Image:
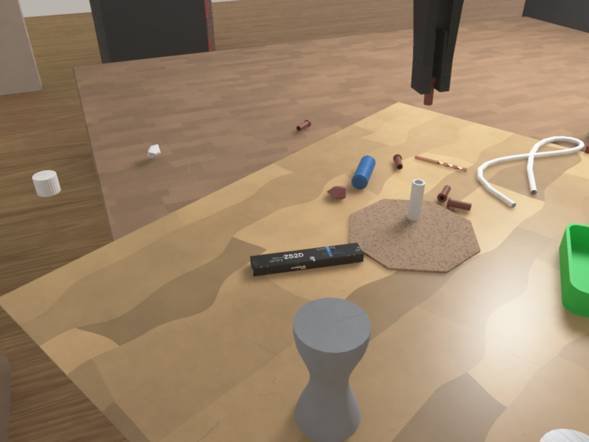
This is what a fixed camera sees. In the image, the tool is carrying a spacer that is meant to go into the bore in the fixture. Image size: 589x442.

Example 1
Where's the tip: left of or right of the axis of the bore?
Left
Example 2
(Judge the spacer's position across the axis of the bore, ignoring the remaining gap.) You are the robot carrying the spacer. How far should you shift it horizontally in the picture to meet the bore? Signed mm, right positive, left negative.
+1.6 mm
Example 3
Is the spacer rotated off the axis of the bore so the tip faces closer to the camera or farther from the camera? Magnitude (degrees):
Unclear from this view: probably between 19° closer and 14° farther. A closer look or another angle would help.
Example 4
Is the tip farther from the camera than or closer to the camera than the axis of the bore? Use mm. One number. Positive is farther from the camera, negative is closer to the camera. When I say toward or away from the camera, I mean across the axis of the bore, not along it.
-0.7
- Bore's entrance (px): [418, 182]
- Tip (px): [428, 104]
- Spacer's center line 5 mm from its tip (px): [428, 97]
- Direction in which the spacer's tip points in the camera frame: [0.05, 0.85, 0.53]
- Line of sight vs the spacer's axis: 71°
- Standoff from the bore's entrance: 68.7 mm
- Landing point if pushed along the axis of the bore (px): [416, 182]
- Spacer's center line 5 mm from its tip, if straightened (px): [428, 97]
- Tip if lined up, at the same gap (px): [430, 103]
